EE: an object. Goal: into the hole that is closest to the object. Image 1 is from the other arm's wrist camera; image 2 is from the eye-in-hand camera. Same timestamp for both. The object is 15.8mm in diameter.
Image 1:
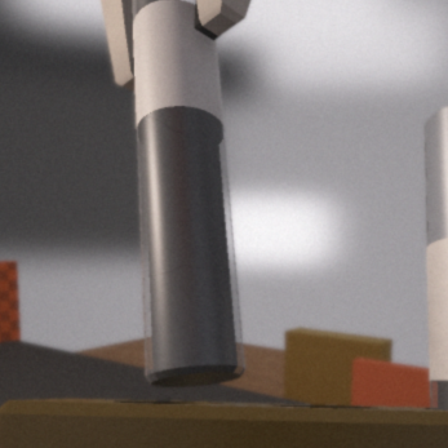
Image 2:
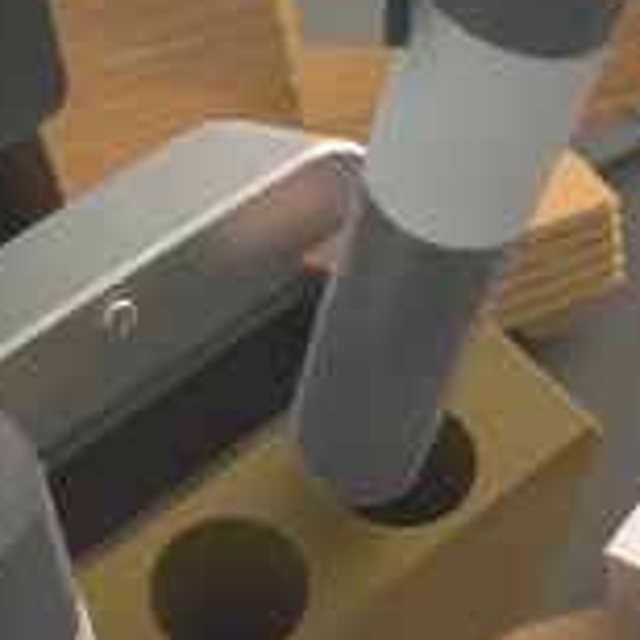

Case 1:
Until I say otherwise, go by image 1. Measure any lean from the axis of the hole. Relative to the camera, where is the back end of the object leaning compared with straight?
Away from the camera
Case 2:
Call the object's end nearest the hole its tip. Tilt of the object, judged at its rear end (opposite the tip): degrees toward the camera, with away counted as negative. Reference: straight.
-8°
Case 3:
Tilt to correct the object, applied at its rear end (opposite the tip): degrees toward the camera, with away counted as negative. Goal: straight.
8°
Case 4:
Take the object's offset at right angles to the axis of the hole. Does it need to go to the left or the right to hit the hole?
left
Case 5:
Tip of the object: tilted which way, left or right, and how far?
6° to the right
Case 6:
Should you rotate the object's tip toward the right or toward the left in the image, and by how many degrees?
Toward the left, 6°
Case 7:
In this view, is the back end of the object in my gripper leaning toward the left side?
Yes
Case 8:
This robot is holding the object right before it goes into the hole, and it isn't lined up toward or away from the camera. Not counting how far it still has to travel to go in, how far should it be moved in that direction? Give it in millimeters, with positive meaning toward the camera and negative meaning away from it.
-3.9 mm
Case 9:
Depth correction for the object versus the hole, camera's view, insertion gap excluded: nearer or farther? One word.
farther
